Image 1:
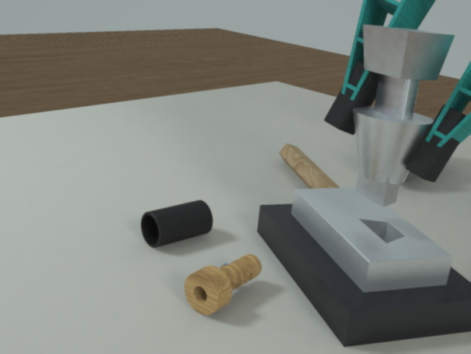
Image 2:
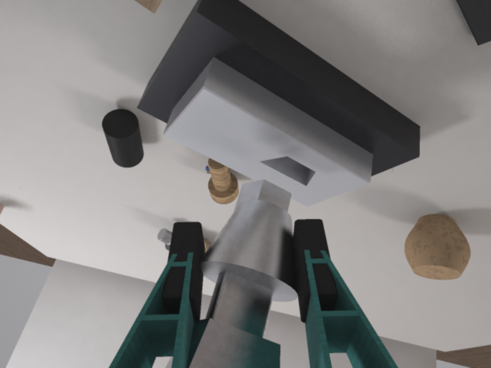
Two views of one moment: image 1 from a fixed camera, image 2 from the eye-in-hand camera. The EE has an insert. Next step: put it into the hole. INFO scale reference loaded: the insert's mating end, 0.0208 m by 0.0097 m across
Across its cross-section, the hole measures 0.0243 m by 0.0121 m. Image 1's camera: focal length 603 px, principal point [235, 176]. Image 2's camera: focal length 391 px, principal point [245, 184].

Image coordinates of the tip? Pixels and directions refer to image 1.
[377, 198]
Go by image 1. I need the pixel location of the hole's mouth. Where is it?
[384, 229]
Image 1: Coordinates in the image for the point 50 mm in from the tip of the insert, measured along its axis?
[398, 83]
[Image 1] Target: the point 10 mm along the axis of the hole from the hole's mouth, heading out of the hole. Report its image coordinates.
[388, 208]
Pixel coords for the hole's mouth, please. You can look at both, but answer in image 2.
[292, 169]
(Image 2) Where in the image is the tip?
[271, 190]
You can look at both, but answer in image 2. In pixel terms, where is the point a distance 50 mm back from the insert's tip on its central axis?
[236, 321]
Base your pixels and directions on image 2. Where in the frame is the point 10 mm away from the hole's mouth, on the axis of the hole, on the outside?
[288, 191]
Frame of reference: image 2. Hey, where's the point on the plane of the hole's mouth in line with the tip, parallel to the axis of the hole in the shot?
[277, 164]
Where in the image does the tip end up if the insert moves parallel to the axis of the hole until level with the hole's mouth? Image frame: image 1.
[373, 223]
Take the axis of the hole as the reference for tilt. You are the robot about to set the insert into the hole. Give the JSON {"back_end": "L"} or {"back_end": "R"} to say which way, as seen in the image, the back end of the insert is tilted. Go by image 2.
{"back_end": "L"}
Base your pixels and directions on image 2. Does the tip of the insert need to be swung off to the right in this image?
No.
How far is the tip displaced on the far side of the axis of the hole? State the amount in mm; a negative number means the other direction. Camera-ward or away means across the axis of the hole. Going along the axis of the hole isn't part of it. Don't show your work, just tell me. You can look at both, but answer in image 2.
-1.6
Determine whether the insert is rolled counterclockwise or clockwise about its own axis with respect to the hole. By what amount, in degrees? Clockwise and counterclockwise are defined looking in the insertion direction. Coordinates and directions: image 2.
Counterclockwise, 4°
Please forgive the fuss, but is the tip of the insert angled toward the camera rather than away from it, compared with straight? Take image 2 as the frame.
No
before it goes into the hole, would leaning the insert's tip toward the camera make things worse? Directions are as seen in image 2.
no
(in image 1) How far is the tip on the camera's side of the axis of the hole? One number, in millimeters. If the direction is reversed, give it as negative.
-4.1
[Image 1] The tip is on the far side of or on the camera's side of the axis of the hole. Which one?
Far side
